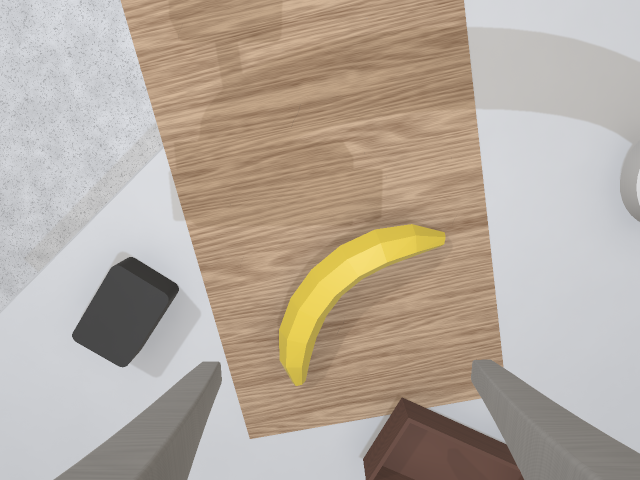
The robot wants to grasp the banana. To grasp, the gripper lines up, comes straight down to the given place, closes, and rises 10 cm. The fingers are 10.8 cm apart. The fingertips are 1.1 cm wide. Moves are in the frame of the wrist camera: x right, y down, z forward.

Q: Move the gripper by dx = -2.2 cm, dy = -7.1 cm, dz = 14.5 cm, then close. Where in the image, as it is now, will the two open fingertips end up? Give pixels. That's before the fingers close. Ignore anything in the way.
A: [239, 222] and [373, 221]

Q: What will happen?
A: The fingers miss it, and close on air.
